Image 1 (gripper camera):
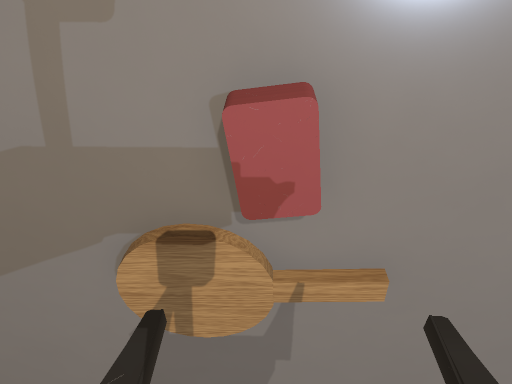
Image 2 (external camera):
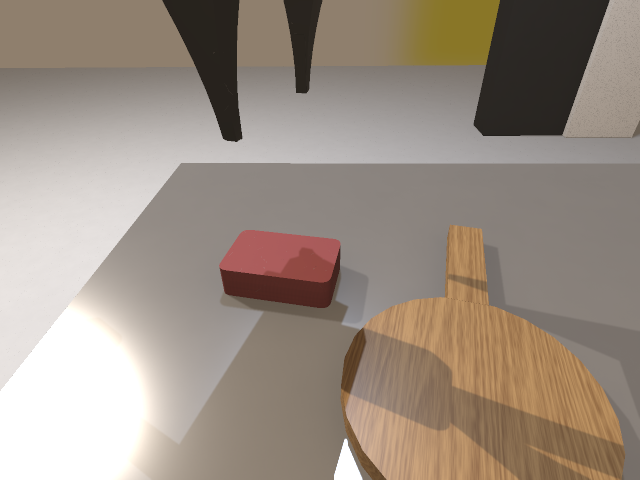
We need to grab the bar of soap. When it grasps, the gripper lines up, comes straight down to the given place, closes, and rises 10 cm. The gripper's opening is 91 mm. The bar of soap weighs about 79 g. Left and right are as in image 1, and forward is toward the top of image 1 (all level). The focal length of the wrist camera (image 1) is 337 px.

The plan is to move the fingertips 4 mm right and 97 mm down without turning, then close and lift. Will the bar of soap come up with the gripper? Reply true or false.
false

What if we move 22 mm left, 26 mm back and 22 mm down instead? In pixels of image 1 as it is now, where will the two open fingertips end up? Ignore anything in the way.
(137, 304) and (339, 309)

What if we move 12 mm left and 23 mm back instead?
(143, 348) and (375, 354)

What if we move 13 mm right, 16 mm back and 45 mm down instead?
(220, 254) and (409, 257)
